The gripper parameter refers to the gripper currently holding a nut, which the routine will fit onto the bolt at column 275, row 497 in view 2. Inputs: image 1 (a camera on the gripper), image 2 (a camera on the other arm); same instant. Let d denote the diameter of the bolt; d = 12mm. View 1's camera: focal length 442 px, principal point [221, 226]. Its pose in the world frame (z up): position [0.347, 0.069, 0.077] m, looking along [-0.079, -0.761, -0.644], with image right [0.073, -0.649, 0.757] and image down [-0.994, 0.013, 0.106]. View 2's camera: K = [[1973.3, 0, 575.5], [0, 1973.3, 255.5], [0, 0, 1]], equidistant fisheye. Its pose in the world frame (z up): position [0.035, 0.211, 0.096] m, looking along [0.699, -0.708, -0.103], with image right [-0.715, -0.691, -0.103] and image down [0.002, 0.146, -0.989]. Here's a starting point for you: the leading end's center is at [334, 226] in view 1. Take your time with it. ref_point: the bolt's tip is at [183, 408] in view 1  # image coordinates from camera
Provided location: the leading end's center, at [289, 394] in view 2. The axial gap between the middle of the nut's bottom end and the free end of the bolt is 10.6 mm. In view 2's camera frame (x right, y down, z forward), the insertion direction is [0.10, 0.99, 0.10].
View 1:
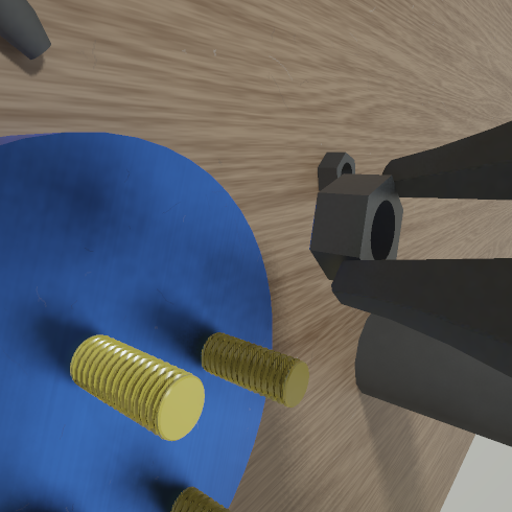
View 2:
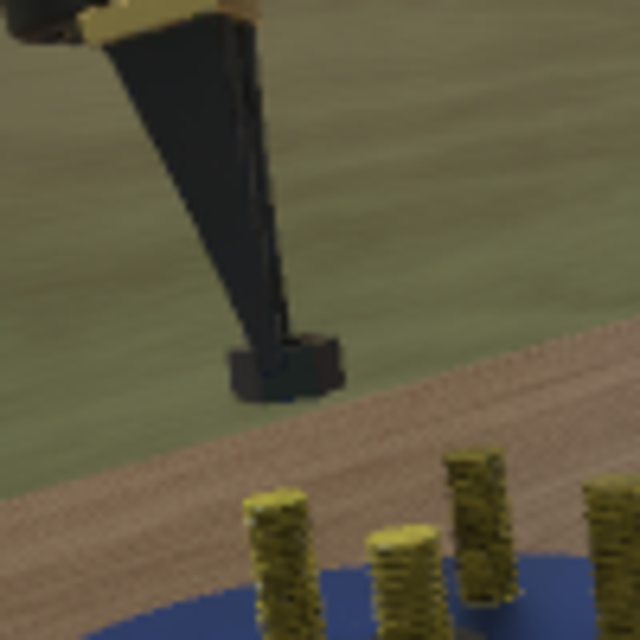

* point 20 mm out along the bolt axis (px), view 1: [278, 458]
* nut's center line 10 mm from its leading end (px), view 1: [382, 231]
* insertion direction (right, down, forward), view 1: [-0.76, -0.11, 0.64]
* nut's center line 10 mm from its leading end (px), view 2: [283, 343]
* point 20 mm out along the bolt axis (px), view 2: [260, 384]
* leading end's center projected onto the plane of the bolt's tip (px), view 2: [296, 447]
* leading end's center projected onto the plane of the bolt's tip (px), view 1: [291, 221]
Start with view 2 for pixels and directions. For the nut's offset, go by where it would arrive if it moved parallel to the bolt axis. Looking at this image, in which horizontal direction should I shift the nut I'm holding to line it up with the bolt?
To the left.
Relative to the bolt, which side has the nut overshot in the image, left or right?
Right
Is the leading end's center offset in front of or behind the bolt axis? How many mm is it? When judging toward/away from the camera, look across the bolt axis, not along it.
behind, 44.7 mm
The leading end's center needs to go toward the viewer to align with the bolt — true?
yes
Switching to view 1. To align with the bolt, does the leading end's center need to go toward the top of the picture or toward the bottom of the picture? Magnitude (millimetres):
down, 40.7 mm
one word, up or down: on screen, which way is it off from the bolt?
up
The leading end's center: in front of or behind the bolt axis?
behind
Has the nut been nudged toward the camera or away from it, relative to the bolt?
Away from it
